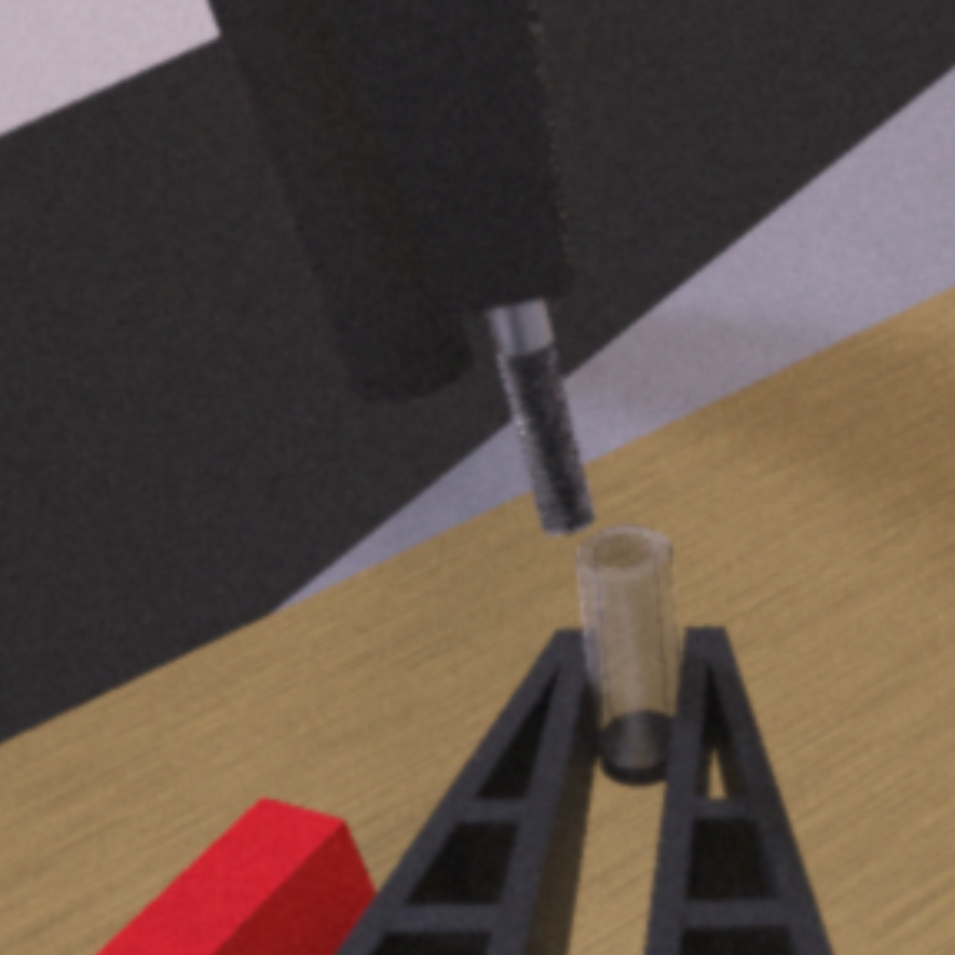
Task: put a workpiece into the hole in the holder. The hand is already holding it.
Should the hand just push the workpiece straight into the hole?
Not yet. Tilt the workpiece's tail end 7.0° right and 6.6° toward the camera, pivoting on its tip. Move the workpiece 5 mm right and 3 mm toward the camera. Then slide it straight in.
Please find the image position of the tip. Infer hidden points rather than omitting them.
(569, 523)
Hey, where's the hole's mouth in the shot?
(624, 550)
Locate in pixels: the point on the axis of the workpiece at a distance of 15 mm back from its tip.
(530, 369)
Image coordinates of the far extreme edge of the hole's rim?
(621, 533)
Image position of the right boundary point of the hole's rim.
(655, 546)
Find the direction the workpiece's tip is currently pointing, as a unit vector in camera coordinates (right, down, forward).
[0.15, 0.89, 0.44]
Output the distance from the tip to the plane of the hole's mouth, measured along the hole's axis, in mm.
2 mm
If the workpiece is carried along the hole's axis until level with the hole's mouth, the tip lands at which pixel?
(570, 538)
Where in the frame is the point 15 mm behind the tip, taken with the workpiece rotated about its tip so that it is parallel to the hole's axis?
(552, 374)
